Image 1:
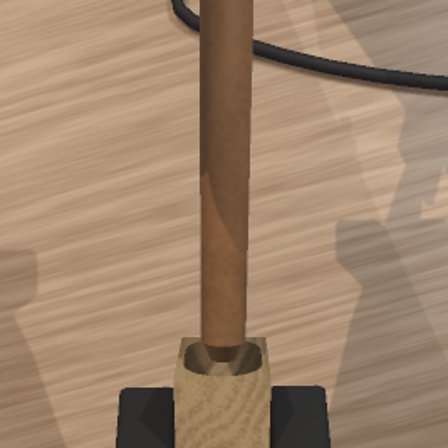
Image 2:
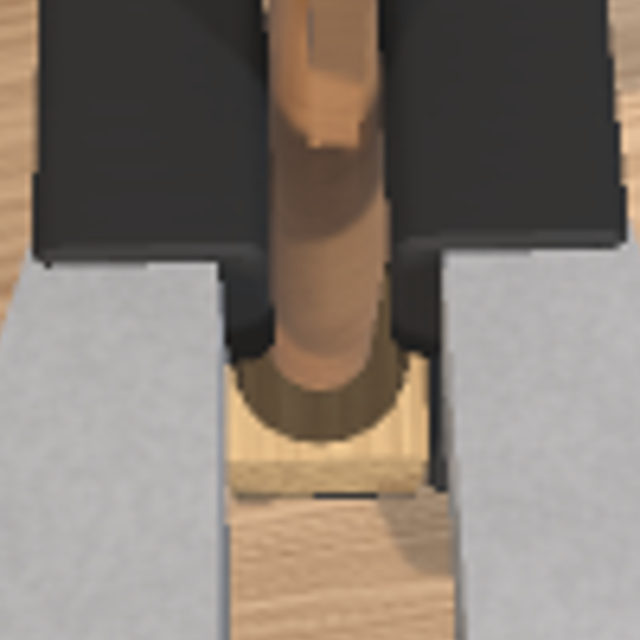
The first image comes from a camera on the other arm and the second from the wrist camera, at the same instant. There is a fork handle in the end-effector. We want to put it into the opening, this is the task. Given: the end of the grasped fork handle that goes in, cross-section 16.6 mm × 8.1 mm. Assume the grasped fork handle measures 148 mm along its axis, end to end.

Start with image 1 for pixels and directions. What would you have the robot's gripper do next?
It's lined up and straight, so push it straight in.
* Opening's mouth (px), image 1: (223, 356)
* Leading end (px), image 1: (223, 354)
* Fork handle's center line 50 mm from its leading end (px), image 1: (226, 48)
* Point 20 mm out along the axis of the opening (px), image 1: (223, 245)
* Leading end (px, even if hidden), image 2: (318, 292)
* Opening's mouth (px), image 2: (318, 302)
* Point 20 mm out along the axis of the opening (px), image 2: (317, 264)
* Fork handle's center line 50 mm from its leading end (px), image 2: (321, 181)
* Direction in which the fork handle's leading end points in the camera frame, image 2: [0.02, 0.15, 0.99]
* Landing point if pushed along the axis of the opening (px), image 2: (318, 293)
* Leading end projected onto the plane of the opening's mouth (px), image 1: (223, 355)
